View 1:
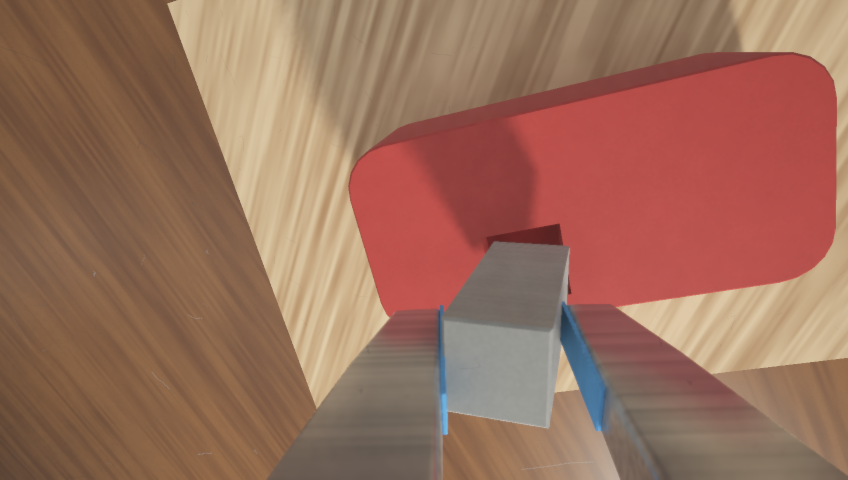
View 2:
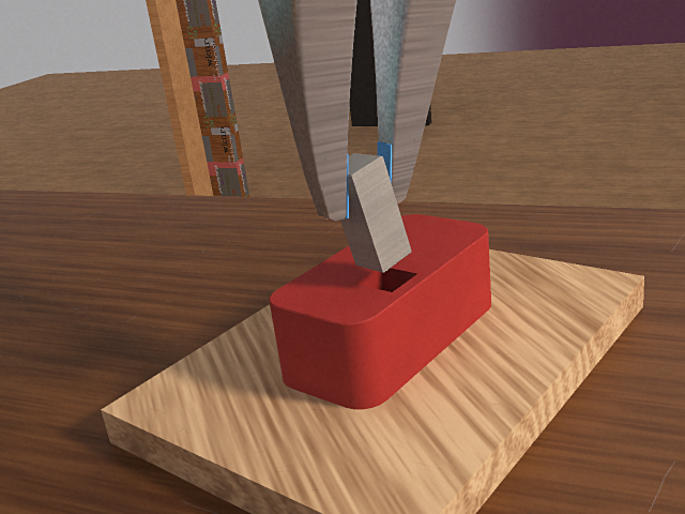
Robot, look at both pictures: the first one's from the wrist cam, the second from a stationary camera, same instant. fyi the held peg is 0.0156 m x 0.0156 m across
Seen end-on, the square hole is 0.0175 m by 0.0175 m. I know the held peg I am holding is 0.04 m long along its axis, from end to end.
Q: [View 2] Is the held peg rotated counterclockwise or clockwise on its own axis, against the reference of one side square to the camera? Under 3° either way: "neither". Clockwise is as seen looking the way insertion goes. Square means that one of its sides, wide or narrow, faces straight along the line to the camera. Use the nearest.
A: Counterclockwise
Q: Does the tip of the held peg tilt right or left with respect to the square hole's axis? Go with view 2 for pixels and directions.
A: Right
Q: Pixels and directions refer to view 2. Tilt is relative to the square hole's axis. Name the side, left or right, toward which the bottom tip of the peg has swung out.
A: right
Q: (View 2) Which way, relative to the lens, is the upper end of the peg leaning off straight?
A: Toward the lens
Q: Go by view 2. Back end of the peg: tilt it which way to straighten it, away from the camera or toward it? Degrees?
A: Away from the camera, 4°
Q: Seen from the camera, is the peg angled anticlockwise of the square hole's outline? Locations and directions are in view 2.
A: No
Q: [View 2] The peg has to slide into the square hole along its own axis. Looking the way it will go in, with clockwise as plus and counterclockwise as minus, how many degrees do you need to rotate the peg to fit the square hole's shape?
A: -11°
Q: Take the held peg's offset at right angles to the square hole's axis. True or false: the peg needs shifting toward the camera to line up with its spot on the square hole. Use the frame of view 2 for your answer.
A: True
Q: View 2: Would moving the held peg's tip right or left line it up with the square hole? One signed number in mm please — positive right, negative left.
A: 0.2
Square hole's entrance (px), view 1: [526, 266]
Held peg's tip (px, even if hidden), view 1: [530, 278]
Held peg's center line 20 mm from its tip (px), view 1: [516, 315]
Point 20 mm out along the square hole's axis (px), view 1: [532, 306]
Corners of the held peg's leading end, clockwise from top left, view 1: [496, 242], [567, 247], [564, 313], [495, 306]
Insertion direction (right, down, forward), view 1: [0.13, -0.34, 0.93]
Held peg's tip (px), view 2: [383, 259]
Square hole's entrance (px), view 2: [386, 278]
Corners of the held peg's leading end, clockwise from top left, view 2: [357, 265], [384, 246], [410, 252], [383, 272]
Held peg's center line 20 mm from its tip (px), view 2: [369, 213]
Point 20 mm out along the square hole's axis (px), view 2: [381, 230]
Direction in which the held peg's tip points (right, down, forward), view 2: [0.30, 0.85, 0.44]
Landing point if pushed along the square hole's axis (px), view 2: [385, 278]
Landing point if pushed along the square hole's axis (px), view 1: [528, 263]
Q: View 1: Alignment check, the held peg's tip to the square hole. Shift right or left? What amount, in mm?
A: 0.4 mm left
